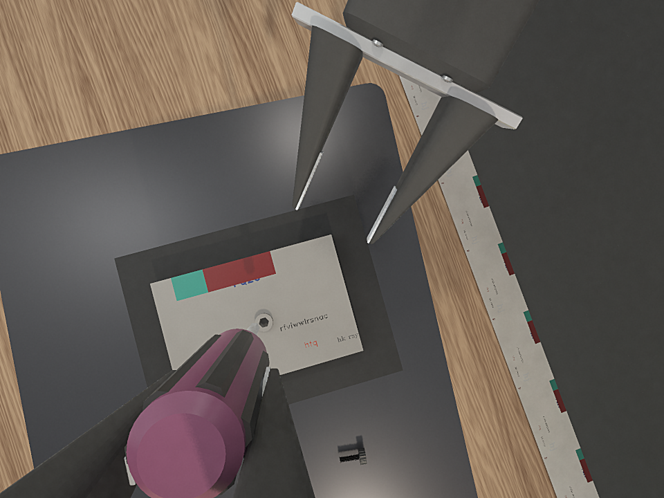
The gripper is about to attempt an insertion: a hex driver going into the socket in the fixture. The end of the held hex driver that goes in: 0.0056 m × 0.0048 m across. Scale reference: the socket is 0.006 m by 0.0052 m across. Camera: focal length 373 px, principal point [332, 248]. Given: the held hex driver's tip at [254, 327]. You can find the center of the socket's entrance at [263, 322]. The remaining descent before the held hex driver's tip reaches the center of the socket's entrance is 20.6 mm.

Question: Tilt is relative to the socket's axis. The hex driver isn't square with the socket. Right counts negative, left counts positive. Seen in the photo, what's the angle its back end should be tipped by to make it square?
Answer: 3°
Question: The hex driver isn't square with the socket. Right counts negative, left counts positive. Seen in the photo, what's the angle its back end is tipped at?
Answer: -3°
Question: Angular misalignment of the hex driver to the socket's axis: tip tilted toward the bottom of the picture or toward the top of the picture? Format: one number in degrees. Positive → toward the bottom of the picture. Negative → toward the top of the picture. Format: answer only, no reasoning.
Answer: -1
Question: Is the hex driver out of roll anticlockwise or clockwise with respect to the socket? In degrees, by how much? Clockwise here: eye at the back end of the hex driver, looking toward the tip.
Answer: 15 deg clockwise
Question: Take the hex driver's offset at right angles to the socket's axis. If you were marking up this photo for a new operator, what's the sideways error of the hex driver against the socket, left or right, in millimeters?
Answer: Left, 2.1 mm
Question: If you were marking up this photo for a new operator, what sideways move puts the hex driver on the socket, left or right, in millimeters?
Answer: Right, 2.1 mm
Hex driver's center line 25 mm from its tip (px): [248, 337]
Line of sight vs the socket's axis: 11 deg
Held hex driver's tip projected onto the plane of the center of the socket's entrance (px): [260, 321]
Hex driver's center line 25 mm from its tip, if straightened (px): [245, 336]
